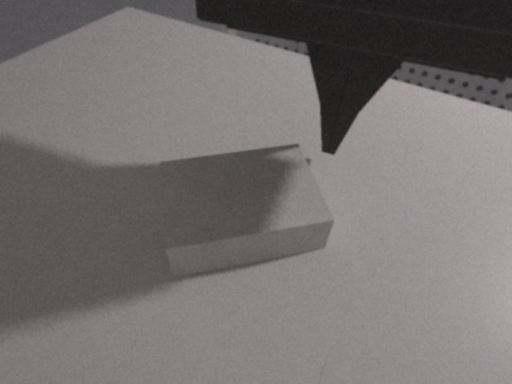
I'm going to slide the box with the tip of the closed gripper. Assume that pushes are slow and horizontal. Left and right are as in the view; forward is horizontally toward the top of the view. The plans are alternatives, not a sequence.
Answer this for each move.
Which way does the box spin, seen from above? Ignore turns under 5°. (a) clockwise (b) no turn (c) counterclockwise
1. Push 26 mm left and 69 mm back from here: a
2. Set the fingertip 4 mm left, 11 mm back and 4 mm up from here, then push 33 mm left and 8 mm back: c
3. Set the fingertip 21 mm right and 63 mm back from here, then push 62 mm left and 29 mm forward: c
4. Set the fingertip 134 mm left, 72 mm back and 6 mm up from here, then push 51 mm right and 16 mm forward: b
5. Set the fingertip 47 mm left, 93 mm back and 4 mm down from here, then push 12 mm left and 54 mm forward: a
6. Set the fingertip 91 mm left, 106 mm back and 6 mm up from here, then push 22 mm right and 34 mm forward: a
